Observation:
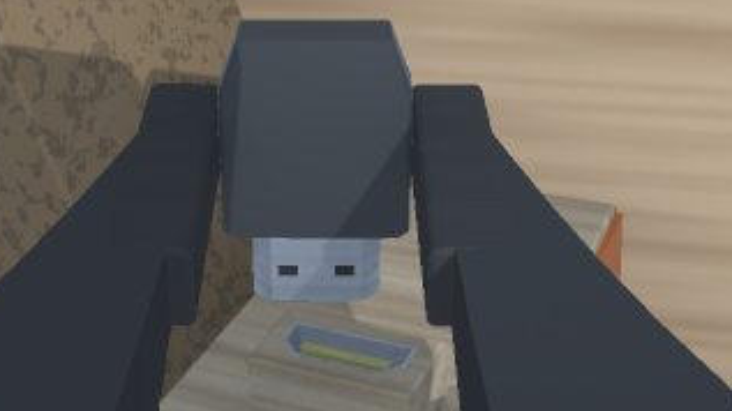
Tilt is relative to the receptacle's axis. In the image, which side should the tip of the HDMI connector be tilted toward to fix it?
Right
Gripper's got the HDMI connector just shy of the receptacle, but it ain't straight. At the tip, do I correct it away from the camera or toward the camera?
Away
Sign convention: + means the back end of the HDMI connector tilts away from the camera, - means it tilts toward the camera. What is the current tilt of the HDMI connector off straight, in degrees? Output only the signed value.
+2
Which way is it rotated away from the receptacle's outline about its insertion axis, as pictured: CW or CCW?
CCW
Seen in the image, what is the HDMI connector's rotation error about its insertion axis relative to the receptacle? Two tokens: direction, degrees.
anticlockwise 25
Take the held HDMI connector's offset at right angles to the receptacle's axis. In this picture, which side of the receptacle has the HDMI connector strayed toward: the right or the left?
It has strayed toward the left.
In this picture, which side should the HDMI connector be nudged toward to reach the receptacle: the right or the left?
It should be nudged toward the right.
